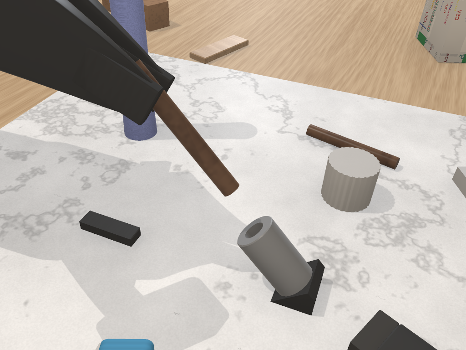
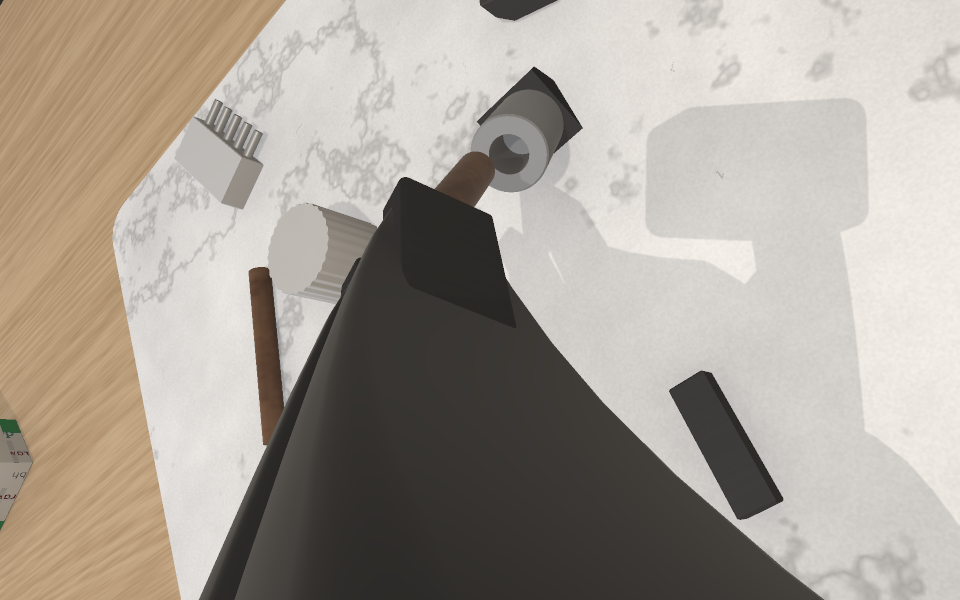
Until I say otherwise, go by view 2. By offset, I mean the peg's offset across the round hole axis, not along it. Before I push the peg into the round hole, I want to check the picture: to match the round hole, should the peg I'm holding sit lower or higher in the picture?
lower

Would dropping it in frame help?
Yes

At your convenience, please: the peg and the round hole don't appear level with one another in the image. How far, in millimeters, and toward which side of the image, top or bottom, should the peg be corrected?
Toward the bottom, 1.8 mm

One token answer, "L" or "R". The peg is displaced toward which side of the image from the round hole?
L
